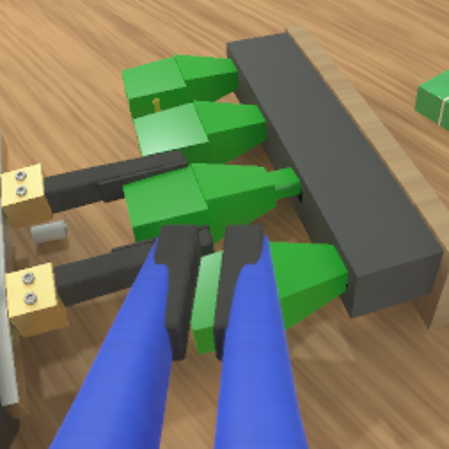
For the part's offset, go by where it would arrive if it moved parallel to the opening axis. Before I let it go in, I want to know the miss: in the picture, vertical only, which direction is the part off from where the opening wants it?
Up
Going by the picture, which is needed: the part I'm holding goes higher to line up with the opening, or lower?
lower
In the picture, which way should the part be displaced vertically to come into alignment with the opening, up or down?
Down
